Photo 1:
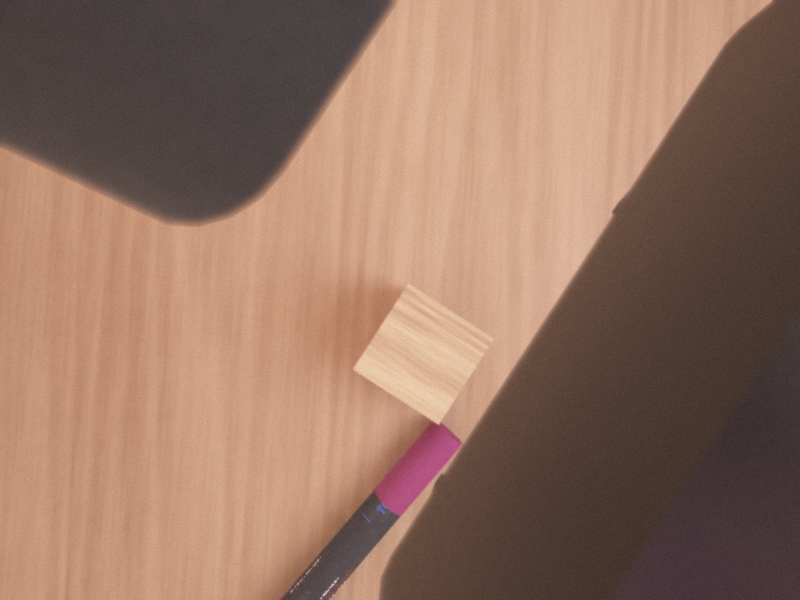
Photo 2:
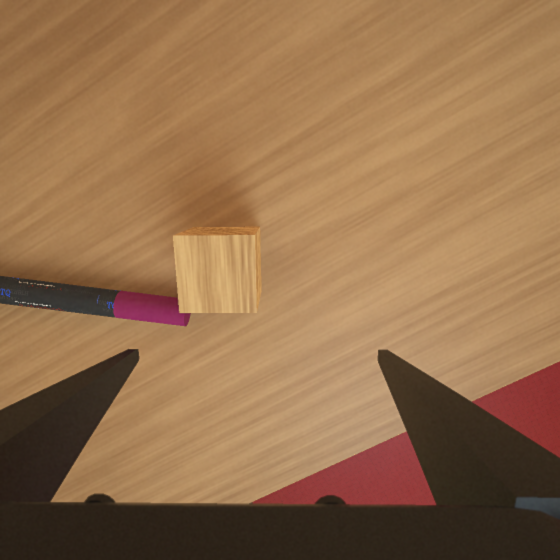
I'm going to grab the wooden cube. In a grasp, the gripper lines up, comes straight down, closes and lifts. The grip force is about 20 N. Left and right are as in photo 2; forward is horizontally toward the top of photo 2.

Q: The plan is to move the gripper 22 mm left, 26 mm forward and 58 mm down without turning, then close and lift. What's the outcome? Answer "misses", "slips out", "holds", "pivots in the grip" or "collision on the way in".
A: holds

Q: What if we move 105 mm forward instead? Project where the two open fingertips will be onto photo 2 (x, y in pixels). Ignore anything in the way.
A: (106, 61) and (400, 60)

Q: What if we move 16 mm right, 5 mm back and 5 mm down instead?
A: (182, 359) and (411, 360)

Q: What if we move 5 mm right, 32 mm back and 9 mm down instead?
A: (165, 410) and (378, 411)
